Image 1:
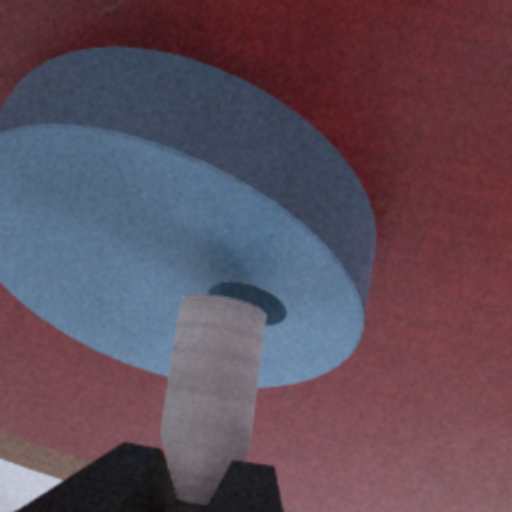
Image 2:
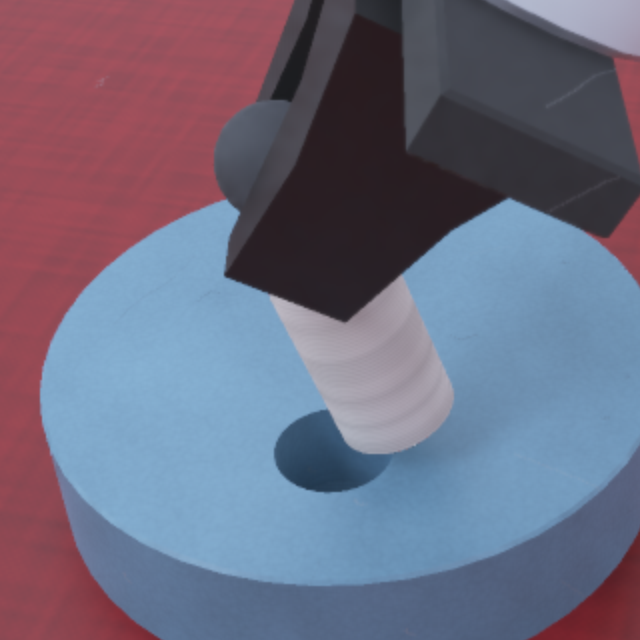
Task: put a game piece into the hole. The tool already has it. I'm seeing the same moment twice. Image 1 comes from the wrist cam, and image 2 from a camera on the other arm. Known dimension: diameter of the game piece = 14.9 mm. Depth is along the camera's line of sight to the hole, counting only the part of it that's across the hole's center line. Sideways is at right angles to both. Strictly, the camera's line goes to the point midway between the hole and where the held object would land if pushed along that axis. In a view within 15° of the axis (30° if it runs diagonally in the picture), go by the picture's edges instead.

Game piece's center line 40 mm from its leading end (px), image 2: [272, 155]
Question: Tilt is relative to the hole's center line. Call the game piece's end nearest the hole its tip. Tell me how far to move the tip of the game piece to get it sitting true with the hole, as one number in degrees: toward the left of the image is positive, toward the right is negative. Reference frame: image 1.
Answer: -6°
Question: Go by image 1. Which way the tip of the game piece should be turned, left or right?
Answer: It should be turned to the right.
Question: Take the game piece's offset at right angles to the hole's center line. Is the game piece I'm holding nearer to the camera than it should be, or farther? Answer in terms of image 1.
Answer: It's nearer than it should be.
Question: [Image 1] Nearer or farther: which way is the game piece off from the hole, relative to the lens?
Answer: Nearer
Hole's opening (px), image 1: [246, 305]
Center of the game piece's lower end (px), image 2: [398, 412]
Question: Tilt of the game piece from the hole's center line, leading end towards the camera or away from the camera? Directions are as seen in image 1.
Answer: Towards
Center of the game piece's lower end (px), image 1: [224, 305]
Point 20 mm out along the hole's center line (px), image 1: [221, 404]
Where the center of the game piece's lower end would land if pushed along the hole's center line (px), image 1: [231, 279]
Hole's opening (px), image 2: [334, 449]
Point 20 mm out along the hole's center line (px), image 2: [321, 327]
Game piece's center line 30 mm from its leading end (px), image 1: [201, 482]
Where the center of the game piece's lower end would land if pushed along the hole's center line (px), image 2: [400, 444]
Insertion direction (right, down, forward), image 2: [0.02, 0.78, 0.63]
